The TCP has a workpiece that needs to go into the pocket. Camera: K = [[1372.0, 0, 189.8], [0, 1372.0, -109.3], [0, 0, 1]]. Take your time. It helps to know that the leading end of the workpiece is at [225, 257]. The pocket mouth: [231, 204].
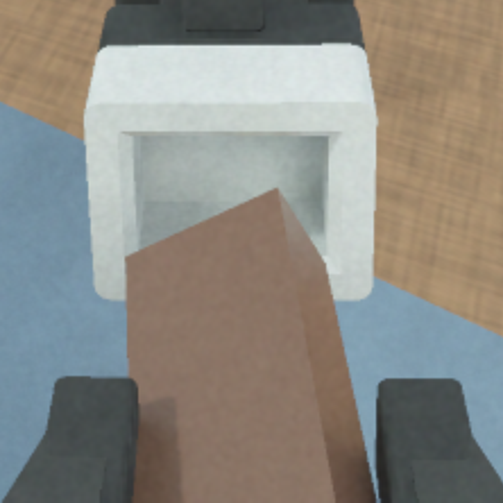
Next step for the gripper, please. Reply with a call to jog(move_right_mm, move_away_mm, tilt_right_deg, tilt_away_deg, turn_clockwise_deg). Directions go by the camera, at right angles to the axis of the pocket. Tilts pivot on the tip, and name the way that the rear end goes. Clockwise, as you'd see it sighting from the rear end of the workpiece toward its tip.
jog(0.5, 6.9, -6, -4, 26)

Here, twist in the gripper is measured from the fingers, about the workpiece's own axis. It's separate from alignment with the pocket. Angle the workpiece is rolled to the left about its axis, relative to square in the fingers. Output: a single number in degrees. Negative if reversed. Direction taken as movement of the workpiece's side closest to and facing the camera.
26

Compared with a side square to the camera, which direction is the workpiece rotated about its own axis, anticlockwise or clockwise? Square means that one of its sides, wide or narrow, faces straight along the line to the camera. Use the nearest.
anticlockwise
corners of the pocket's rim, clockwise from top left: [131, 143], [329, 142], [328, 263], [136, 263]
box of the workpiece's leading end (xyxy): [125, 185, 325, 327]
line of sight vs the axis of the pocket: 34 deg
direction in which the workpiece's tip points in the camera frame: [-0.06, -0.44, 0.90]
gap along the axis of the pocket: 20 mm
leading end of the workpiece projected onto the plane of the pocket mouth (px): [227, 157]
